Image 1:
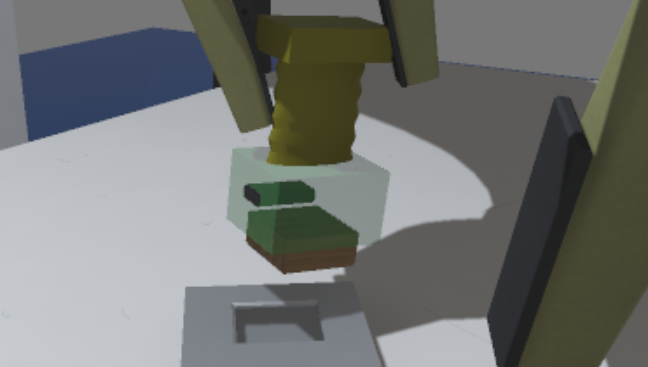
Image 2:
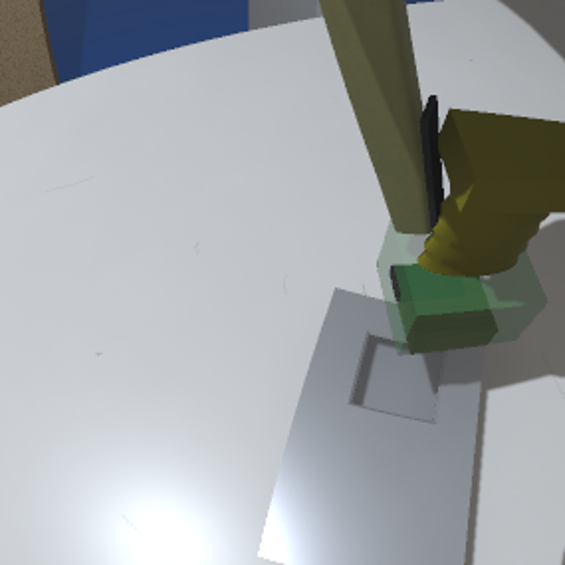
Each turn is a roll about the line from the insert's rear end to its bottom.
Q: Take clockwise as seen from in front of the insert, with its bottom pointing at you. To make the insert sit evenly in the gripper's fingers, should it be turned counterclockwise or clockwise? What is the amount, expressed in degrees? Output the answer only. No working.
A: counterclockwise, 24.2°
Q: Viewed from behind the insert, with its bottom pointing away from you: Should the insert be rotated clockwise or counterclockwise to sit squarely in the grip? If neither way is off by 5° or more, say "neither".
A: clockwise
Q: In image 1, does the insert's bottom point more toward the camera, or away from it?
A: away
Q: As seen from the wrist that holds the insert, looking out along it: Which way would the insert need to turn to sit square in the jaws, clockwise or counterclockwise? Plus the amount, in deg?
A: clockwise, 24.2°
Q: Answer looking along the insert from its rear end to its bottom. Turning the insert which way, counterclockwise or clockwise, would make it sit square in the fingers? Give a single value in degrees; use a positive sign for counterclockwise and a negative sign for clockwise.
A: -24.2
